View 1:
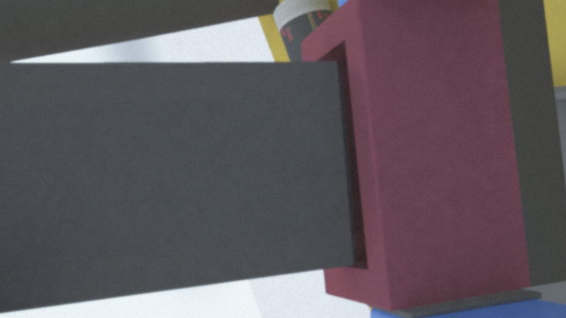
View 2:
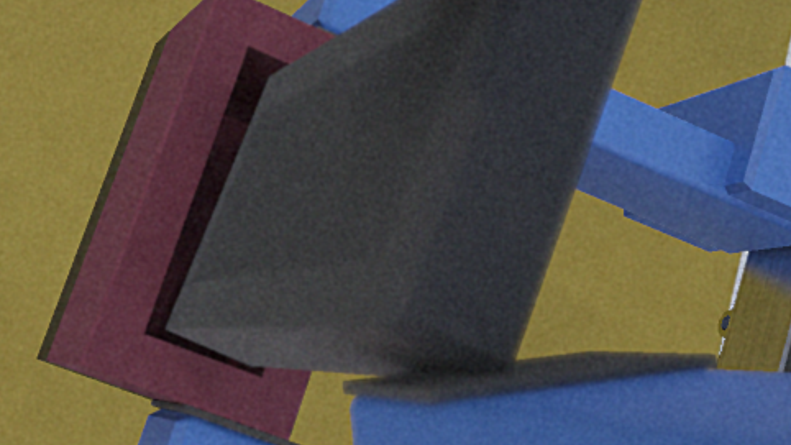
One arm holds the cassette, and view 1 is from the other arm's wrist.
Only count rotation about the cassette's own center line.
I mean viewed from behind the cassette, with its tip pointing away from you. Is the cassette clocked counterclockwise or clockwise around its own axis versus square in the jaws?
clockwise
